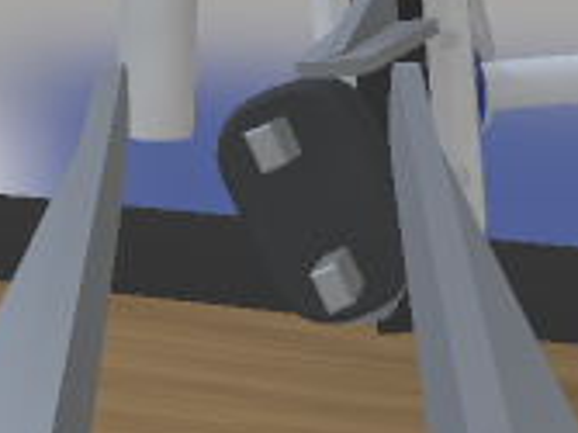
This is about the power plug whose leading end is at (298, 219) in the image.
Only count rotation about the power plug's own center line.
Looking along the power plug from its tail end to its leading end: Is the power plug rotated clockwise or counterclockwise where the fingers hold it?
clockwise

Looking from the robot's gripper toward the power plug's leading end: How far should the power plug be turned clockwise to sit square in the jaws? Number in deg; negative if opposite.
-21.0

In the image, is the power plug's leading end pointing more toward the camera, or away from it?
toward

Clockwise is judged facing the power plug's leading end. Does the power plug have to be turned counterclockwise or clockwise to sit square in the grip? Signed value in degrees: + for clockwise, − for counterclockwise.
21.0
